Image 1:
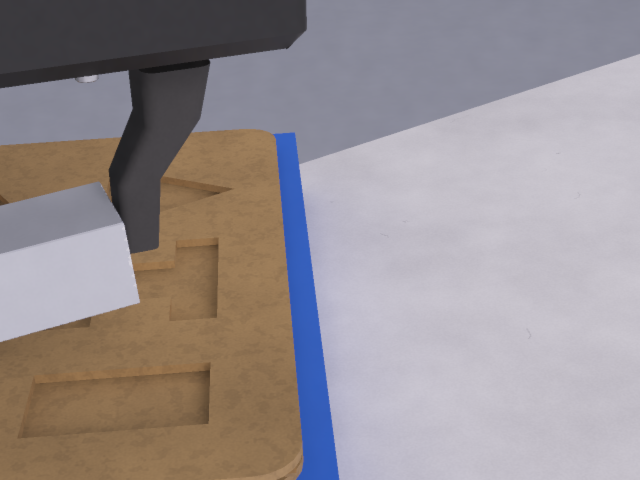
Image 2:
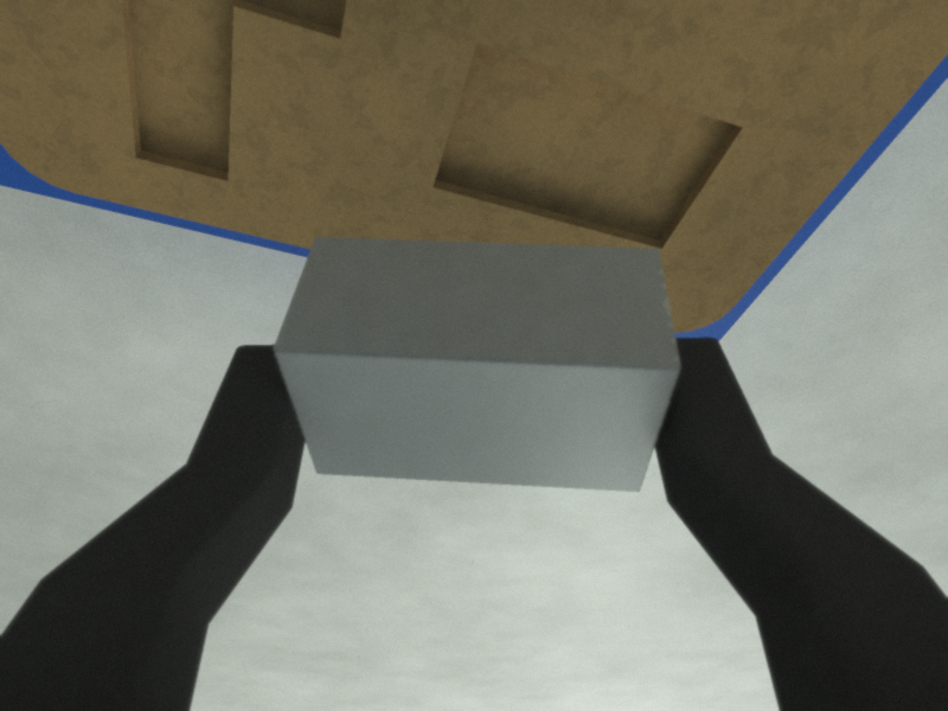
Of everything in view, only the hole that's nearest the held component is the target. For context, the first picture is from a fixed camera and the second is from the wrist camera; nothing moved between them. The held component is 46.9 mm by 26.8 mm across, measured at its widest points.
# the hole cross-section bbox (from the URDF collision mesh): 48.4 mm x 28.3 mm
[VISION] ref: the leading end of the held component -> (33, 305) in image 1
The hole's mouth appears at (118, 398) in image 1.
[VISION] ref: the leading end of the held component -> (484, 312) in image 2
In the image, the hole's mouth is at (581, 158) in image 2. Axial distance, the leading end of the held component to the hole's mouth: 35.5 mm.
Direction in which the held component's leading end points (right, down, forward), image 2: [0.07, -0.74, 0.67]
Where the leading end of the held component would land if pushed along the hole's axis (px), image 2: (486, 177)
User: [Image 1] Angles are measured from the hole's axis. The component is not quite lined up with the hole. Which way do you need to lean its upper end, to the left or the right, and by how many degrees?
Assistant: To the right, 3°
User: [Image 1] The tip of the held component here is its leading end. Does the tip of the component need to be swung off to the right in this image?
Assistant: No.
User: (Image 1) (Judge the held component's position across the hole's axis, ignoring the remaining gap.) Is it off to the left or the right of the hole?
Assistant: left
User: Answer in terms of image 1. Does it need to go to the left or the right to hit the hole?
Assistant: right
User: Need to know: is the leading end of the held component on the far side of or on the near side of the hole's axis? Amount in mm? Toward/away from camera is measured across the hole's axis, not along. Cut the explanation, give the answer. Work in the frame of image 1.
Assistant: Near side, 6 mm
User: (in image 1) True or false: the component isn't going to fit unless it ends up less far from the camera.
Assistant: False
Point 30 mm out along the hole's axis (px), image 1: (103, 301)
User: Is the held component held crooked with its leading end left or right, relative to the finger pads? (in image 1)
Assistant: Right
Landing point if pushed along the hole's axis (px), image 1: (55, 423)
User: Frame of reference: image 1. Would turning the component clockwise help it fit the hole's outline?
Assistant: Yes.
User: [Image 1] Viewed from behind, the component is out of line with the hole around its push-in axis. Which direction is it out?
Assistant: Counterclockwise
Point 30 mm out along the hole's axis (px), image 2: (598, 268)
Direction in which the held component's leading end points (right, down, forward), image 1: [0.10, 0.88, 0.47]
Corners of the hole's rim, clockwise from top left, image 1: (34, 375), (210, 362), (208, 423), (17, 438)
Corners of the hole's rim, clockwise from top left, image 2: (477, 42), (743, 127), (662, 248), (432, 187)
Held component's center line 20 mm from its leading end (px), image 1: (15, 232)
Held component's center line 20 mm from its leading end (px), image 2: (475, 417)
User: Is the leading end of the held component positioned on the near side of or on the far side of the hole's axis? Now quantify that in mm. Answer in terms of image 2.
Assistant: Far side, 2 mm
